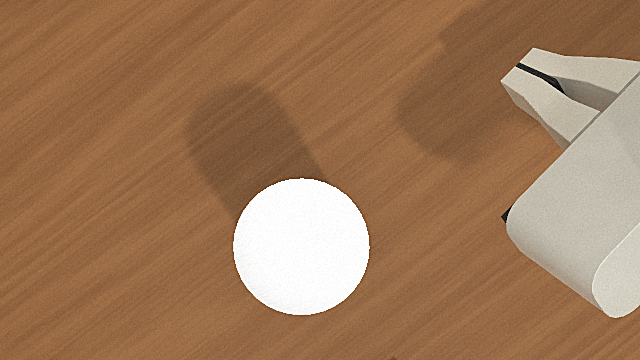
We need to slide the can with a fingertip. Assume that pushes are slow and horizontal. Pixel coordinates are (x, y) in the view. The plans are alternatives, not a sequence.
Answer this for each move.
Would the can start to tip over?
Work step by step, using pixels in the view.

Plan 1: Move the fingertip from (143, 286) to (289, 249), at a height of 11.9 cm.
Center of mass: (304, 243)
The push is 11.9 cm up, and the edge of the base is 2.6 cm past the center of mass.
Tipping takes table friction over about 0.2, and most tables have more.
Answer: Yes.

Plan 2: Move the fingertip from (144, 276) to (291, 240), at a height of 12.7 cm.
Center of mass: (304, 243)
The push is 12.7 cm up, and the edge of the base is 2.6 cm past the center of mass.
Tipping takes table friction over about 0.2, and most tables have more.
Answer: Yes.

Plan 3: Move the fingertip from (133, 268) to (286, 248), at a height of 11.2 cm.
Center of mass: (304, 243)
The push is 11.2 cm up, and the edge of the base is 2.6 cm past the center of mass.
Tipping takes table friction over about 0.2, and most tables have more.
Answer: Yes.
